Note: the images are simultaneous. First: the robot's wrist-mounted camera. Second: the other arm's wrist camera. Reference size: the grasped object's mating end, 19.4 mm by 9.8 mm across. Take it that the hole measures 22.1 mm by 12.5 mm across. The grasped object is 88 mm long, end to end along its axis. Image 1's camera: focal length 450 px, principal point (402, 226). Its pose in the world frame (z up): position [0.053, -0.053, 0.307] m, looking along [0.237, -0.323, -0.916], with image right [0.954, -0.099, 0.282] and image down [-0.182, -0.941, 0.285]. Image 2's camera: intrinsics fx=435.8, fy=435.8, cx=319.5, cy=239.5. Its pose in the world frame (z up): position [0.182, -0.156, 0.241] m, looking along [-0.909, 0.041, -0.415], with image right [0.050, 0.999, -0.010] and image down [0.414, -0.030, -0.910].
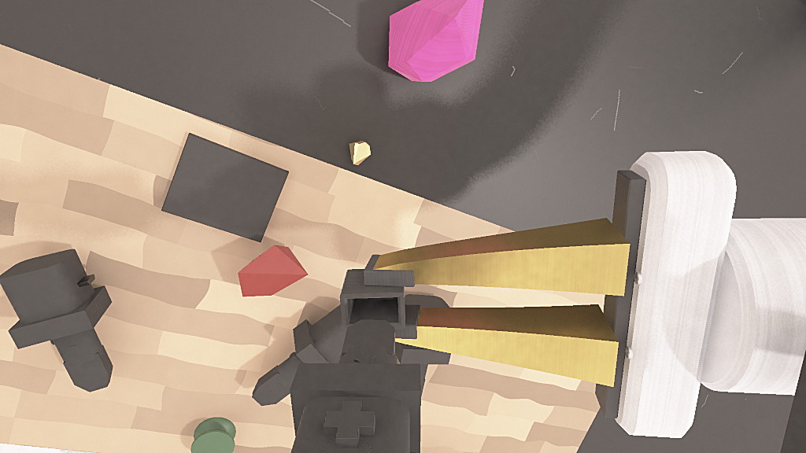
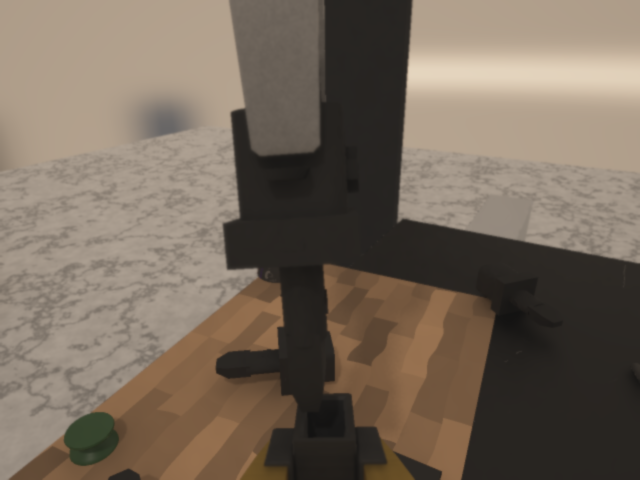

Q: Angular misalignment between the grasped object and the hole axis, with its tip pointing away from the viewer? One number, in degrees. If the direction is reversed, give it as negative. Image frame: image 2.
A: -1
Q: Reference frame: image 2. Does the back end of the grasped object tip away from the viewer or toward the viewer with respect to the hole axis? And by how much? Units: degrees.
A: away, 1 deg
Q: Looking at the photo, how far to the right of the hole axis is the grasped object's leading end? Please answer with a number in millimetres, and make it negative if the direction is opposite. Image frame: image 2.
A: -4.1
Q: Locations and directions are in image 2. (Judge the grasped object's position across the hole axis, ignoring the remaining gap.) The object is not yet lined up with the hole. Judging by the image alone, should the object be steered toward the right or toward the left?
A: Toward the right
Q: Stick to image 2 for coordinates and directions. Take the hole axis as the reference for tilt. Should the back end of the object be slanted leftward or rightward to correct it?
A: It should be slanted rightward.
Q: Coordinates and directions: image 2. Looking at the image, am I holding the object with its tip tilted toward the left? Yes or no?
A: No
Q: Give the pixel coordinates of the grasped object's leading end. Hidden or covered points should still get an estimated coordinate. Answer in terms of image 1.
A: (373, 325)
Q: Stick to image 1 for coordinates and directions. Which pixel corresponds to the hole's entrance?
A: (373, 312)
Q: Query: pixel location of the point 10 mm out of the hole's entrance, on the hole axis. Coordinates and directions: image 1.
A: (371, 324)
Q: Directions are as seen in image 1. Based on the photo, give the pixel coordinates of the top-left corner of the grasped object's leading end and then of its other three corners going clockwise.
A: (361, 319), (385, 319), (385, 330), (361, 330)
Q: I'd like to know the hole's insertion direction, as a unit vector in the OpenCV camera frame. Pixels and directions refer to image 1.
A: [0.00, -0.32, 0.95]
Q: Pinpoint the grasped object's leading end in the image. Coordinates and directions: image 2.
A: (311, 403)
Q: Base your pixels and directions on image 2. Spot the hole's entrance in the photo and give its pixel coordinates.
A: (324, 415)
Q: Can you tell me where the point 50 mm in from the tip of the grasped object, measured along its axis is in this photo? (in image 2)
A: (299, 246)
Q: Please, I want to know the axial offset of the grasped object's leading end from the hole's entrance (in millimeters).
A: 3.9 mm
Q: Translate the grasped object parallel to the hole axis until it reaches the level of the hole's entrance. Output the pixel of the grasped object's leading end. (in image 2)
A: (311, 415)
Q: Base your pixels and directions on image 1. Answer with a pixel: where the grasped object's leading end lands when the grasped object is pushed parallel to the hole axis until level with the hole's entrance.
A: (373, 320)
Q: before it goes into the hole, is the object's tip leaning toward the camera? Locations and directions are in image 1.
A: yes
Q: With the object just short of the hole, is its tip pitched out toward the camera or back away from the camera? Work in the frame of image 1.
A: Out toward the camera
